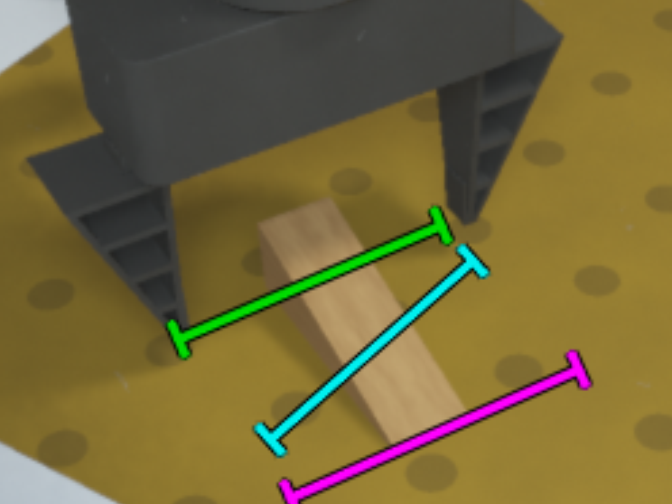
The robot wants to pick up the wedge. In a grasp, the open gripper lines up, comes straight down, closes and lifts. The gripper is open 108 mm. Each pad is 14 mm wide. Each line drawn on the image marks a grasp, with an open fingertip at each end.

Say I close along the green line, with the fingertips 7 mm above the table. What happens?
It's held firmly, and lifts cleanly.
